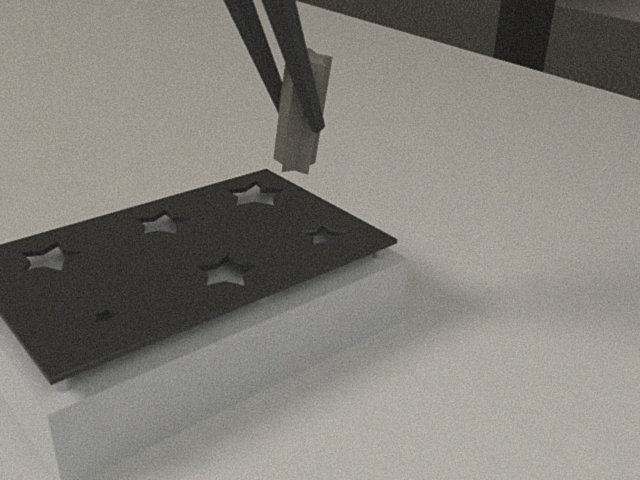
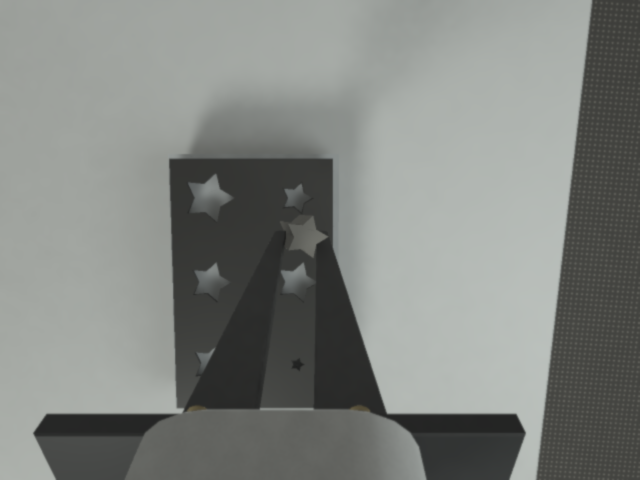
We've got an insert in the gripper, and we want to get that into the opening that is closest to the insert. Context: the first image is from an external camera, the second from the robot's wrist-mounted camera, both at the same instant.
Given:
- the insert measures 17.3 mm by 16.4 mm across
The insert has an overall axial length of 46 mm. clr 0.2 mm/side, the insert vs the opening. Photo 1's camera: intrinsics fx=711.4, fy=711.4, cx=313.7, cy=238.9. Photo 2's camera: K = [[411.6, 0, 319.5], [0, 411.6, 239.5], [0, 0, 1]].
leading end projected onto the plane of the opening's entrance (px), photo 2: [298, 227]
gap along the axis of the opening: 38.3 mm
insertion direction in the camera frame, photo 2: [0.00, -0.08, 1.00]
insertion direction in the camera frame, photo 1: [-0.02, 0.88, 0.48]
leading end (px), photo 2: [294, 231]
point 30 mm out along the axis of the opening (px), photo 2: [293, 196]
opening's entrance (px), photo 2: [296, 197]
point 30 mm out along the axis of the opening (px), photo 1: [326, 172]
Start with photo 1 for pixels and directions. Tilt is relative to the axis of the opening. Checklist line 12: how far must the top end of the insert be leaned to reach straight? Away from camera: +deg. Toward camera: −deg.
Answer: 7°
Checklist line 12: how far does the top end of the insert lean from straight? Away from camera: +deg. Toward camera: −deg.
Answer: -7°
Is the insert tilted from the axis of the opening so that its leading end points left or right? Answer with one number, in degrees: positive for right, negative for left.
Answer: -7
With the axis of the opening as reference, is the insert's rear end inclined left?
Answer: no
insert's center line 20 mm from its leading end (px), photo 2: [298, 233]
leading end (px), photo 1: [294, 164]
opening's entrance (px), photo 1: [324, 234]
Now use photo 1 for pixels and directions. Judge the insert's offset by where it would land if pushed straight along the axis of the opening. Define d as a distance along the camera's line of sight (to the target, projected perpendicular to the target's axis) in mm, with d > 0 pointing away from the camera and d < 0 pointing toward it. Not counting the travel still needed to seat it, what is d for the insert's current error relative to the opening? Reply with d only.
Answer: -12.0
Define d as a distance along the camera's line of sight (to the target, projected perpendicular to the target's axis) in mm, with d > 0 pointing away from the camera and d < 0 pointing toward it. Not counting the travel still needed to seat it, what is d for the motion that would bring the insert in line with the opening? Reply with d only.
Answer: 12.0
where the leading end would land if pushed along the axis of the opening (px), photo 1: [293, 247]
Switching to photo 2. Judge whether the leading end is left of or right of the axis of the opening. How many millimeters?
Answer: 0.8 mm right
